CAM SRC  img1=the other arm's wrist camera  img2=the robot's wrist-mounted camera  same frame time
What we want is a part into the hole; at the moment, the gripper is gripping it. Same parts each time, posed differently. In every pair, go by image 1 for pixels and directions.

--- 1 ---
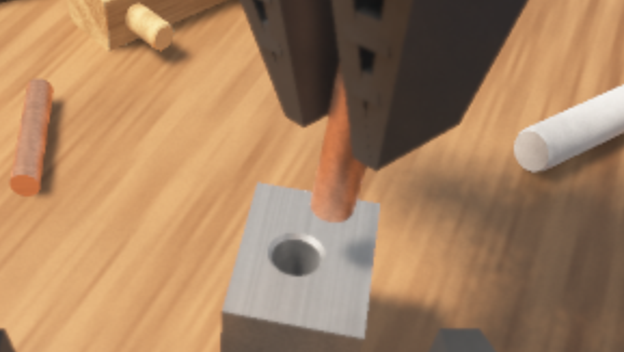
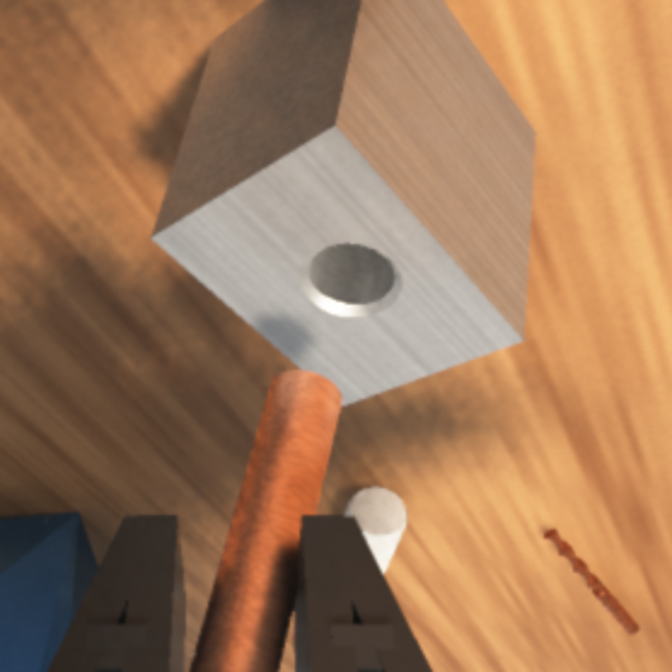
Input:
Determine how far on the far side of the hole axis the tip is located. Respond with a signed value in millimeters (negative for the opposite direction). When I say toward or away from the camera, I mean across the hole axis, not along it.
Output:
1.1
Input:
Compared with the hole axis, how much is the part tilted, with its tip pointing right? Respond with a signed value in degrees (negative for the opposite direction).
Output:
-1
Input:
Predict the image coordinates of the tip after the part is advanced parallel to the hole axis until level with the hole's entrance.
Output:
(321, 254)
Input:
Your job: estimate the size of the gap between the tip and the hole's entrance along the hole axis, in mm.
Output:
12.0 mm

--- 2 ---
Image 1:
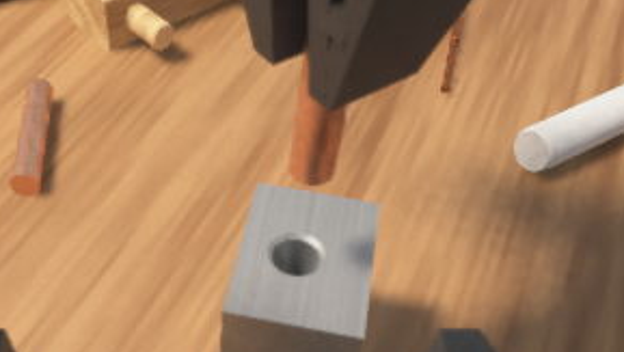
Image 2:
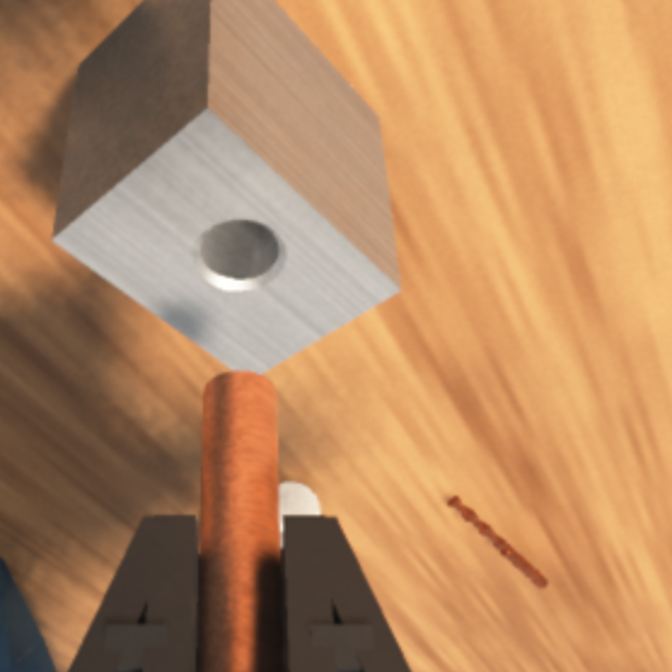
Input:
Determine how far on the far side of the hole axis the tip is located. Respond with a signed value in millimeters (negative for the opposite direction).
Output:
0.0
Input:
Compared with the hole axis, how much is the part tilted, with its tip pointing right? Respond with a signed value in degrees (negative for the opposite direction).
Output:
0
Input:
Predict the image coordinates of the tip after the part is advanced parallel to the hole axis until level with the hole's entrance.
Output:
(296, 254)
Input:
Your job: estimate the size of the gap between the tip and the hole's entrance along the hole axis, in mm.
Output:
19.8 mm

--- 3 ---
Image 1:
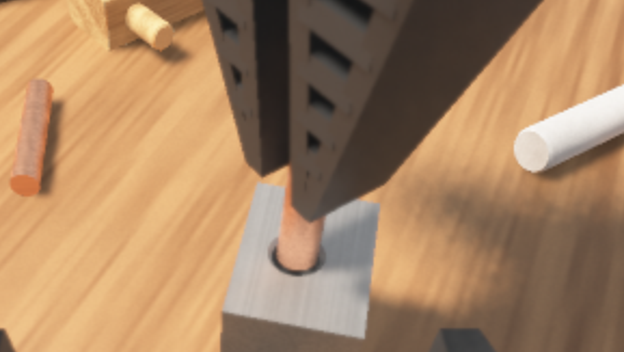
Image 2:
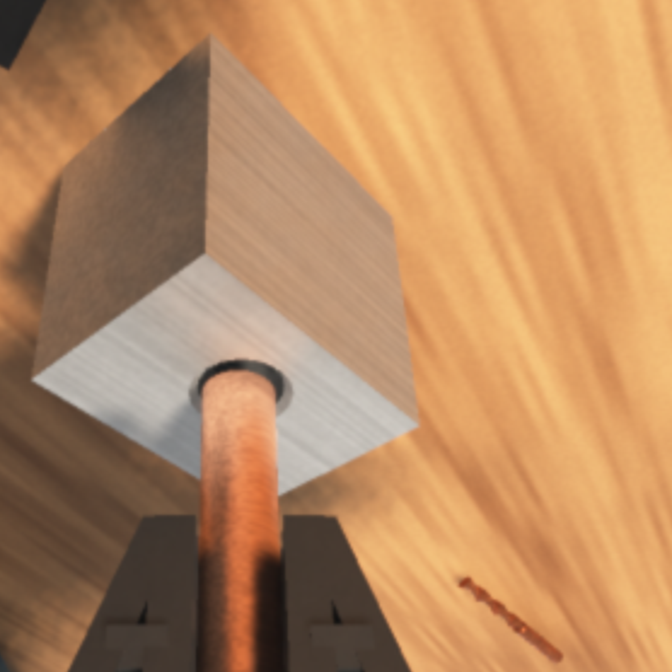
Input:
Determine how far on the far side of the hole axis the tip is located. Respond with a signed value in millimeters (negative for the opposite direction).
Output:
-0.3
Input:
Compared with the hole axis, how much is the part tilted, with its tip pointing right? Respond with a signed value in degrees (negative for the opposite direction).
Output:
0
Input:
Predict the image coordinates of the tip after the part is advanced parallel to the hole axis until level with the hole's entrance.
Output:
(297, 255)
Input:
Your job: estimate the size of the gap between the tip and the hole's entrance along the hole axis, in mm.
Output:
0.2 mm

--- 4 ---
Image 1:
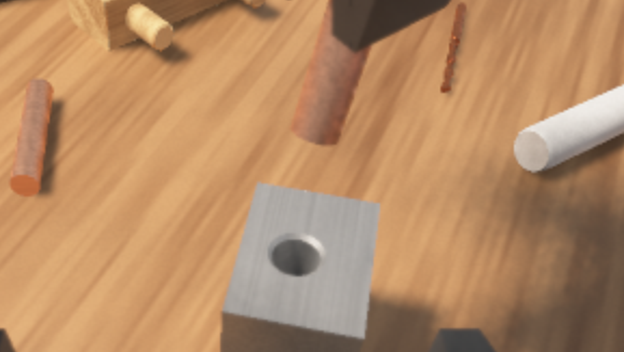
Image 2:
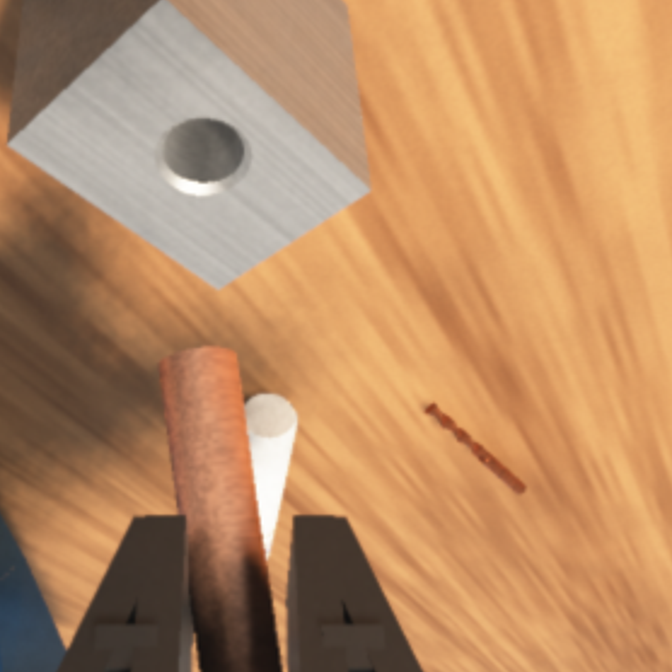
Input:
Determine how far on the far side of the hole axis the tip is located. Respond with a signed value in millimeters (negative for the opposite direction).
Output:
-1.7
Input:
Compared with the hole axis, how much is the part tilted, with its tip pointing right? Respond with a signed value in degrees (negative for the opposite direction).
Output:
-8
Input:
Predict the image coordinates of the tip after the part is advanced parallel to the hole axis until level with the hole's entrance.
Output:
(293, 261)
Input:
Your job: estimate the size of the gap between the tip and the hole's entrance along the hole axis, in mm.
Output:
27.8 mm
